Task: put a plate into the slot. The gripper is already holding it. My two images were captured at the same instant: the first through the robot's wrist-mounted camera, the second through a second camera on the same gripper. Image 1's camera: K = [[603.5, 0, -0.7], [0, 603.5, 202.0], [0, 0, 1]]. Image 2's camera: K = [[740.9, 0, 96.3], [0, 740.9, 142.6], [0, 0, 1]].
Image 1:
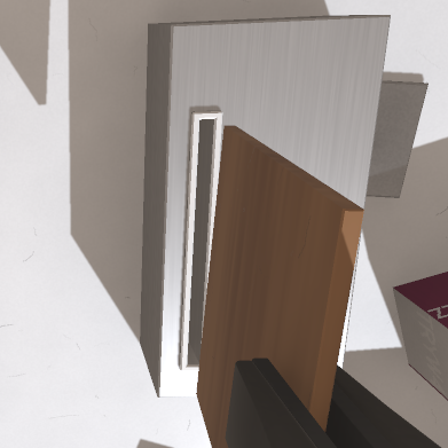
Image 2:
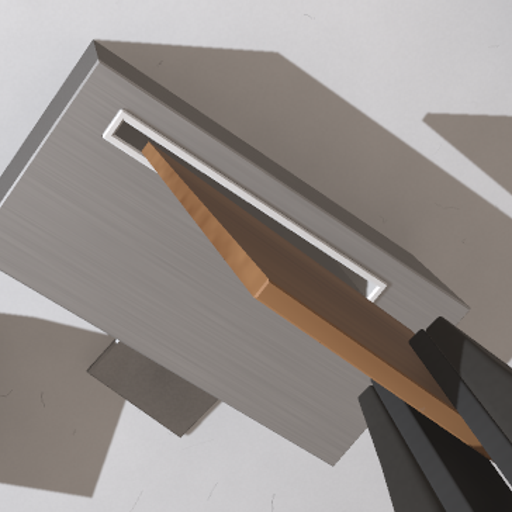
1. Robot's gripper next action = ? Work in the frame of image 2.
Tilt the plate's tail end 4° left and 4° down in the image, pivoting on its leading end. Twist it 3° counterclockwise, as seen from its tail end. Move the plate 2.0 mm left. Then push it straight in.
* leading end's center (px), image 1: (214, 268)
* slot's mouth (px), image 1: (200, 250)
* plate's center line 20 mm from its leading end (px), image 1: (234, 306)
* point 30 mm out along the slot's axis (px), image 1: (239, 304)
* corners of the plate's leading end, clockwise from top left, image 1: (223, 127), (234, 127), (205, 392), (196, 391)
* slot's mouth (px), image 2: (250, 214)
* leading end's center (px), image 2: (281, 244)
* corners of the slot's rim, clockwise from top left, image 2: (124, 121), (377, 287), (367, 299), (114, 135)
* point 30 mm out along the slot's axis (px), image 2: (294, 279)
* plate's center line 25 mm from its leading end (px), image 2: (339, 300)
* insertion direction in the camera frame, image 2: [-0.04, -0.27, 0.96]
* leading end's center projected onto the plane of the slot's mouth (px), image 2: (260, 214)
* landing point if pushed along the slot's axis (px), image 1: (196, 243)
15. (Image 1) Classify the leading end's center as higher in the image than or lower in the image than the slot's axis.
higher
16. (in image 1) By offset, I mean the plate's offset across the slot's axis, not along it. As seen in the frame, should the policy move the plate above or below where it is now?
Below
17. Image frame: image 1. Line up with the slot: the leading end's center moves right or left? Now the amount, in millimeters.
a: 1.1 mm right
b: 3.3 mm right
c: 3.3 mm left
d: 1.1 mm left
a
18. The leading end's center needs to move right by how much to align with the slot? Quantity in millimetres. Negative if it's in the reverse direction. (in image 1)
1.1
